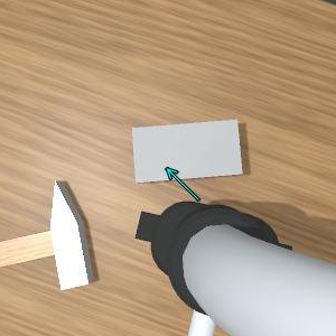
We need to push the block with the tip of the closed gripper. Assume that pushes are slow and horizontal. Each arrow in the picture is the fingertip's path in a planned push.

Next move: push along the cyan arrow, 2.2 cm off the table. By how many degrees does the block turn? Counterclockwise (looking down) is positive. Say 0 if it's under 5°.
-20
